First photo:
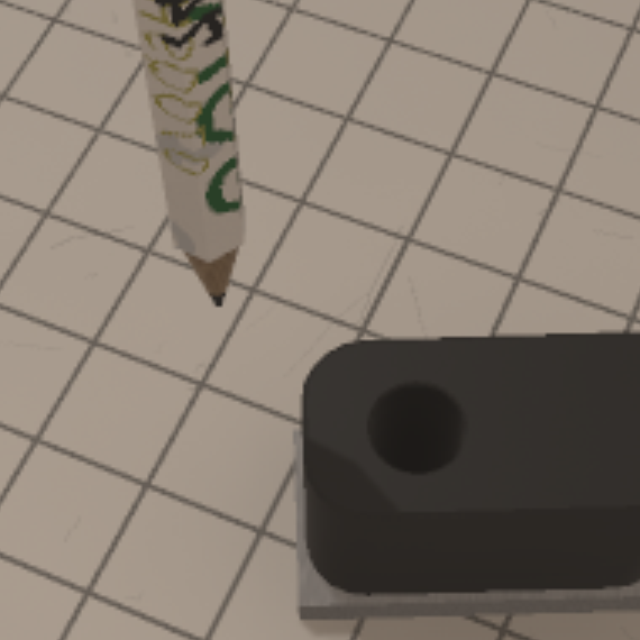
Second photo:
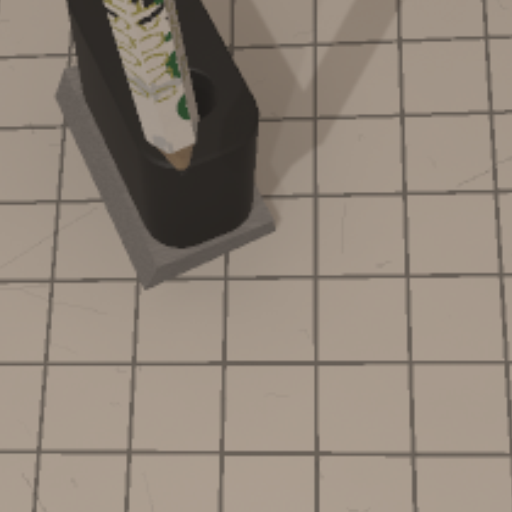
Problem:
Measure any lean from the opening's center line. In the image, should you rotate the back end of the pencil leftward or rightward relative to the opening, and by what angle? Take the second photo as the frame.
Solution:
Rightward, 6°
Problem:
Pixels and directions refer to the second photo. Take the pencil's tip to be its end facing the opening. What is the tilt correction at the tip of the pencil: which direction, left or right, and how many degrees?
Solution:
Left, 6°
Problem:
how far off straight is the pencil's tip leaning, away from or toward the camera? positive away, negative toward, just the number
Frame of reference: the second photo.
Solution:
+3°
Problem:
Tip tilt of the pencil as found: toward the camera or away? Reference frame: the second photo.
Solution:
As found, the tip is tilted 3° away from the camera.
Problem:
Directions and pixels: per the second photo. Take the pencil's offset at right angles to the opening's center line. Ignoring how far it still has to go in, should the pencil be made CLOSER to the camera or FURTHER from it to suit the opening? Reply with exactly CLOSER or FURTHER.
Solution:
FURTHER
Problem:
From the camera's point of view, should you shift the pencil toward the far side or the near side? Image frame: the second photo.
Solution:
The far side
